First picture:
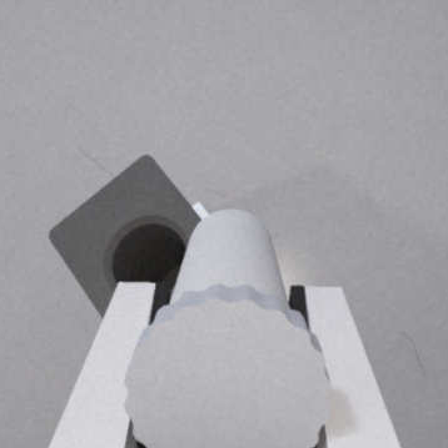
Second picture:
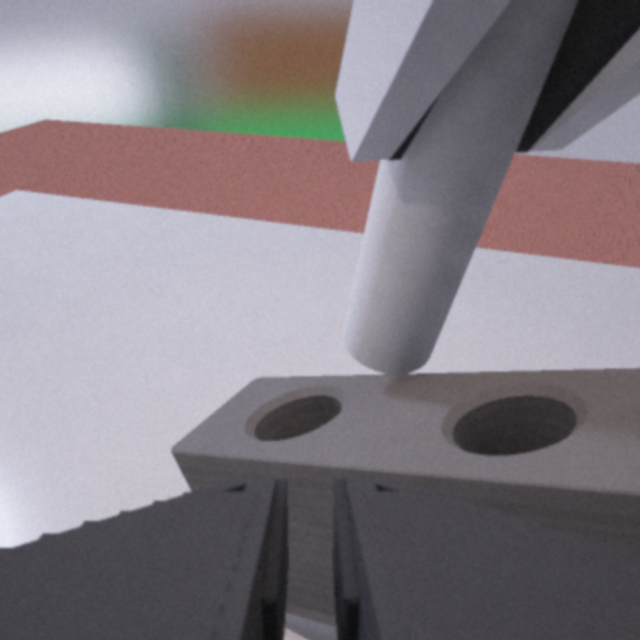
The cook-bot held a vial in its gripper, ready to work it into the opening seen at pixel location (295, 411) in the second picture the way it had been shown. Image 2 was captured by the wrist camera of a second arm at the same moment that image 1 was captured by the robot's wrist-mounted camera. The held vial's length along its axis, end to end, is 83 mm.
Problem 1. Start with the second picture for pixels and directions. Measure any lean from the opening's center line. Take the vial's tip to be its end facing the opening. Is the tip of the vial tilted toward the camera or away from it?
away
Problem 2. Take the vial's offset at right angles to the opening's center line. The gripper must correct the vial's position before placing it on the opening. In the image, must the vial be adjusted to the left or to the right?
To the left
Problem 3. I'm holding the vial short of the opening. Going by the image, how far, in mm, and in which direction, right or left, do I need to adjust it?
24.3 mm, left
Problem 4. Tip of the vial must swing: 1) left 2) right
2
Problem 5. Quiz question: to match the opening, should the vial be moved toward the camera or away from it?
Toward it
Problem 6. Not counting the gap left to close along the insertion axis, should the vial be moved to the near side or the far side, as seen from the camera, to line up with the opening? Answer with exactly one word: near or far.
near
